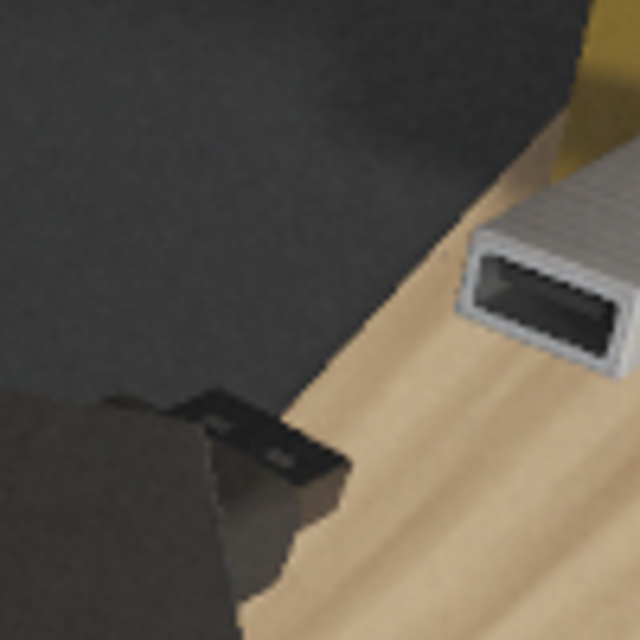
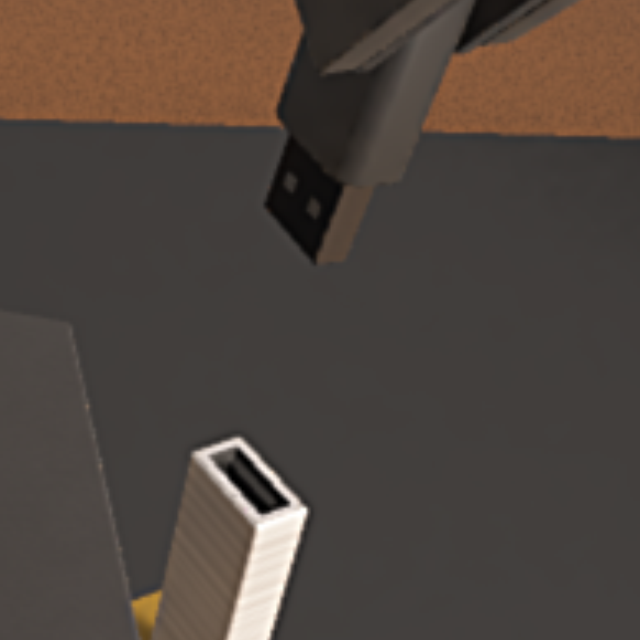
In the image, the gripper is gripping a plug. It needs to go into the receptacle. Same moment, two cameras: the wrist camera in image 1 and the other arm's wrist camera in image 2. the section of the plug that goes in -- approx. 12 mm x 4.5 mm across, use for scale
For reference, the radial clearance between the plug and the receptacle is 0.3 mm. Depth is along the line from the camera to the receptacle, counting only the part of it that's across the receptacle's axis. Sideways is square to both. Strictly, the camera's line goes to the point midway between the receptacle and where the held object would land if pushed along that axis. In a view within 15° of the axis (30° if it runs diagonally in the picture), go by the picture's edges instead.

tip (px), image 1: (277, 448)
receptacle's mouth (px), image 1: (544, 304)
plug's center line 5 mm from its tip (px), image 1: (242, 465)
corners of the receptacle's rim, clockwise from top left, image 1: (483, 249), (621, 303), (606, 360), (470, 305)
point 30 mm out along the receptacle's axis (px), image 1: (358, 418)
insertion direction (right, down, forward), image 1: [0.60, -0.35, 0.72]
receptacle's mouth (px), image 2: (248, 480)
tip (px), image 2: (303, 234)
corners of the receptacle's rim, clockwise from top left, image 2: (206, 455), (237, 444), (292, 505), (260, 516)
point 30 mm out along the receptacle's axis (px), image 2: (294, 301)
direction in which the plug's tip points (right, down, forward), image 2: [-0.16, 0.73, 0.66]
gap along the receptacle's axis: 39.0 mm
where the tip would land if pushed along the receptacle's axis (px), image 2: (242, 472)
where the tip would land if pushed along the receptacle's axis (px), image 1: (528, 296)
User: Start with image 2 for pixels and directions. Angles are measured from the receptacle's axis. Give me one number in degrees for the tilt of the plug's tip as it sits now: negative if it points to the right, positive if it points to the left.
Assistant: +6°
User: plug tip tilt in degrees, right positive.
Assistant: -6
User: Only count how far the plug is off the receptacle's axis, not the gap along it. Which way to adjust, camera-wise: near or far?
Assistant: Near.
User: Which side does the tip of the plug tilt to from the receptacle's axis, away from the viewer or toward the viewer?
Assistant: toward
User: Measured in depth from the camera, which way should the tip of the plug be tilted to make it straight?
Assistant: Away from the camera
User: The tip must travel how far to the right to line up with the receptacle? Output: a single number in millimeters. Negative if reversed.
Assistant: 1.0
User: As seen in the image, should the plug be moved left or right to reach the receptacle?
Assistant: Right
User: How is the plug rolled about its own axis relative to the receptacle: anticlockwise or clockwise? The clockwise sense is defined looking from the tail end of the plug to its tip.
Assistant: clockwise
